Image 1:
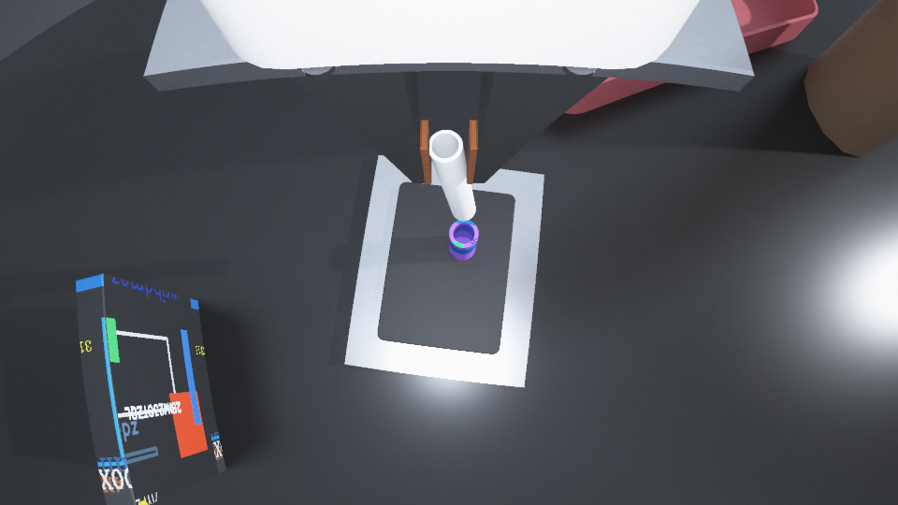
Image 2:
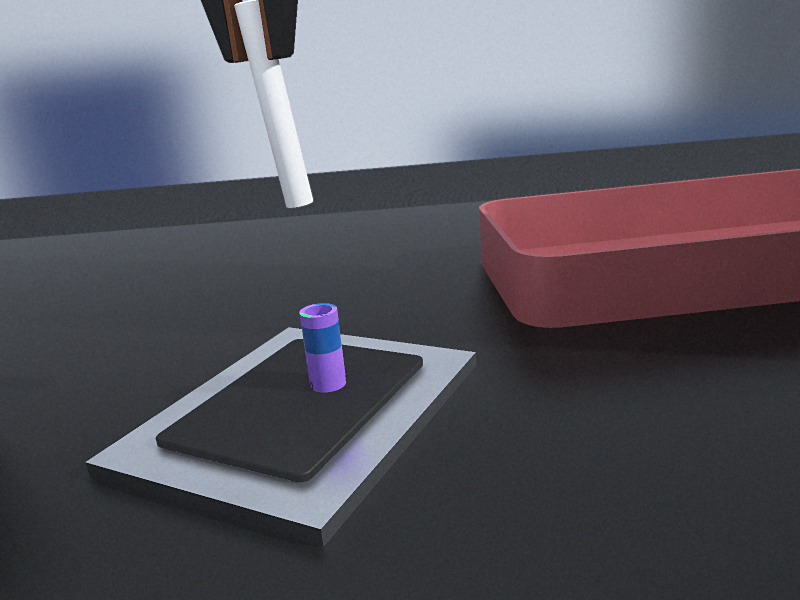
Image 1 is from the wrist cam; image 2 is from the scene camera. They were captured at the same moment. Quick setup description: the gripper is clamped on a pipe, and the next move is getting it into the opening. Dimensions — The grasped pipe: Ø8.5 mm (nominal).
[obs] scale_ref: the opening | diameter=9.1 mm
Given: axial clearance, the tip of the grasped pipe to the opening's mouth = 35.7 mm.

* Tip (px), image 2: [299, 203]
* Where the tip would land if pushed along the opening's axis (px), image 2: [314, 310]
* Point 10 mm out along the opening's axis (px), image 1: [464, 227]
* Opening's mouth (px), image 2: [318, 310]
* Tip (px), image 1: [463, 209]
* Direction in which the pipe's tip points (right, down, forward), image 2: [0.19, 0.92, 0.35]
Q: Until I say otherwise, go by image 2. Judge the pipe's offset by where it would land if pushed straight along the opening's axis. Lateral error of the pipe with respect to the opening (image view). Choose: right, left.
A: Left
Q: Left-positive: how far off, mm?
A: 1.2 mm
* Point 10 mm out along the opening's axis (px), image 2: [314, 281]
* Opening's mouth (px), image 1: [463, 233]
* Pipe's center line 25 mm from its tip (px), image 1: [457, 187]
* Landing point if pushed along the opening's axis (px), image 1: [461, 234]
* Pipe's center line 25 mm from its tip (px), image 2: [279, 122]
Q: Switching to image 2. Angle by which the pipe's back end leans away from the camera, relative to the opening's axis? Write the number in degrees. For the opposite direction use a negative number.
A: +1.1
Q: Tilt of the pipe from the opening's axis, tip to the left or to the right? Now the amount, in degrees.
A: 6.2° right
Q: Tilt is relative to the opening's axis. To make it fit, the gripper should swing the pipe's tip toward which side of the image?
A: Left
